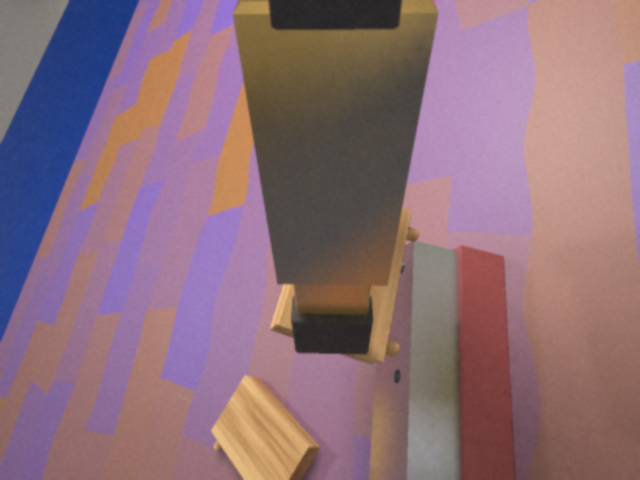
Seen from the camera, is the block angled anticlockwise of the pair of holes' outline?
Yes
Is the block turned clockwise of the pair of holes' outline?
No.
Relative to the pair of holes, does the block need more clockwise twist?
Yes.
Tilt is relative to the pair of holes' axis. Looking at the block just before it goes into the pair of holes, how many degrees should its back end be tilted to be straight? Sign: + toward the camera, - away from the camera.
+2.4°
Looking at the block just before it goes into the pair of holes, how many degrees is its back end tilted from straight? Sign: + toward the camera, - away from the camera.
-2.4°
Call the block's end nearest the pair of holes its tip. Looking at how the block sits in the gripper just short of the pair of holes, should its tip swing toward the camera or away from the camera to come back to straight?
Its tip should swing 2.4° away from the camera.
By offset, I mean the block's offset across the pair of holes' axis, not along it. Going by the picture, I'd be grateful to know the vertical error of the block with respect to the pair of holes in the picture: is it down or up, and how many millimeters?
Up, 12 mm
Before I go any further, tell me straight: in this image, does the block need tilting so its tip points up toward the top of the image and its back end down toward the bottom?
Yes
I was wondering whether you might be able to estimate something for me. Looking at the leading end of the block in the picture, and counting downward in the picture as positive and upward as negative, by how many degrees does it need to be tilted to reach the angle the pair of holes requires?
-9.0°
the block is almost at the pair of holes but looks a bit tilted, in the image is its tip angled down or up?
its tip is angled down.
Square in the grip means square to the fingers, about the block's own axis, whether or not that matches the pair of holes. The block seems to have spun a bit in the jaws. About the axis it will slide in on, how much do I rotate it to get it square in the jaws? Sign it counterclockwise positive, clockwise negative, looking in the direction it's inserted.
17.2°
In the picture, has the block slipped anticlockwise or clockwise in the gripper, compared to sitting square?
clockwise
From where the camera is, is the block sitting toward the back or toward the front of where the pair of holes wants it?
front
